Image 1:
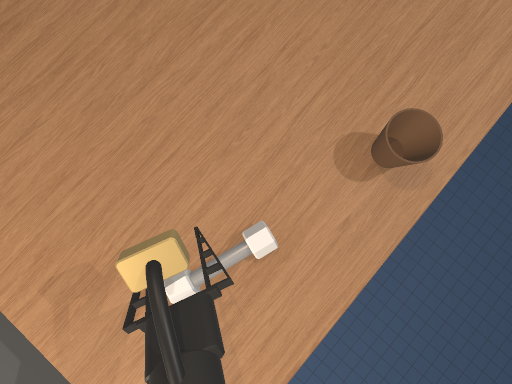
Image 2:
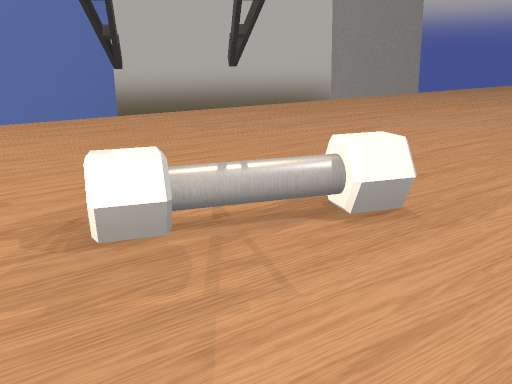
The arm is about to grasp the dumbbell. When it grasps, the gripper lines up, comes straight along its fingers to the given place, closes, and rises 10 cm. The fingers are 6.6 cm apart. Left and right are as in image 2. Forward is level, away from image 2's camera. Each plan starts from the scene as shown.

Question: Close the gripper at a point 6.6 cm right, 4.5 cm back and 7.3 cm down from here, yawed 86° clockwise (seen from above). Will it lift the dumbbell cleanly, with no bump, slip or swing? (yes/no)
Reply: yes

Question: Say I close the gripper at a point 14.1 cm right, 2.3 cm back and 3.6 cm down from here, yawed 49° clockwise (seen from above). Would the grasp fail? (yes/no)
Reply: yes

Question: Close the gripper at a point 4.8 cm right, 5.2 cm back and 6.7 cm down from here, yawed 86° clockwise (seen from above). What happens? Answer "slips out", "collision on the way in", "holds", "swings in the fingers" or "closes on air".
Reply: holds
